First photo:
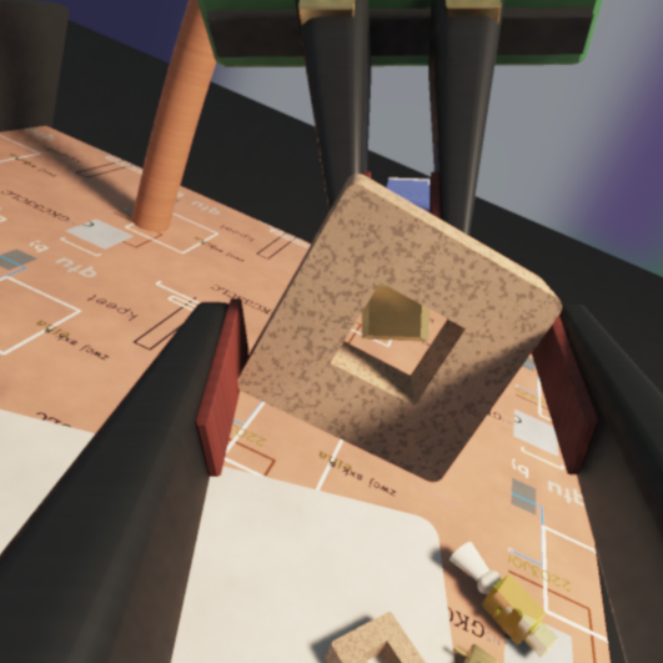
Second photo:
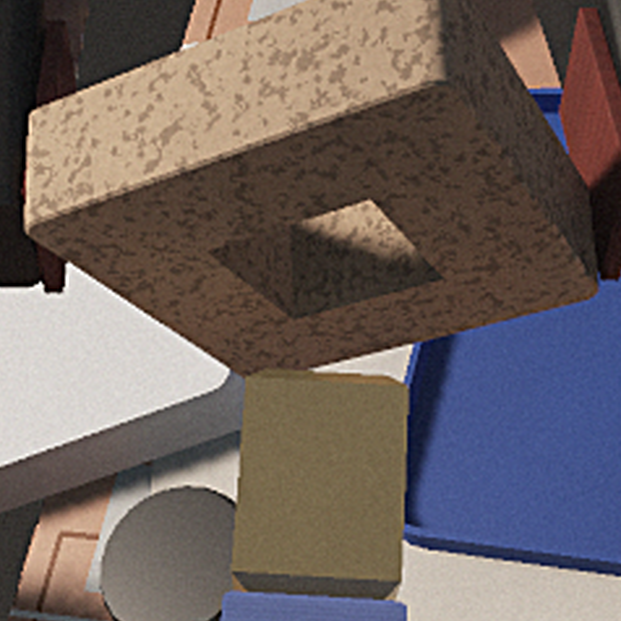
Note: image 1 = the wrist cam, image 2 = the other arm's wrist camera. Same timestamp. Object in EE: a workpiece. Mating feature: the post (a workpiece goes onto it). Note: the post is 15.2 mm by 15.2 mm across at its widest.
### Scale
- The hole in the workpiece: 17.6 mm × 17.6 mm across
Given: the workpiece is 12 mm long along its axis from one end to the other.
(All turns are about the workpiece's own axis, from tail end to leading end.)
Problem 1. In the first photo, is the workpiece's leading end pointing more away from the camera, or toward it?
Away
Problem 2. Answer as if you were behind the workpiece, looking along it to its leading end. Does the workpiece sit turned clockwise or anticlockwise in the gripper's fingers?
Clockwise
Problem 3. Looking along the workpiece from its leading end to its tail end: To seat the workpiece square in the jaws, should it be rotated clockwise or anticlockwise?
Clockwise
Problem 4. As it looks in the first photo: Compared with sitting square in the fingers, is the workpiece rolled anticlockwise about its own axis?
No
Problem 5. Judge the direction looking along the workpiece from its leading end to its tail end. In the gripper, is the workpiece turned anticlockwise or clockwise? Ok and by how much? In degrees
29 deg anticlockwise
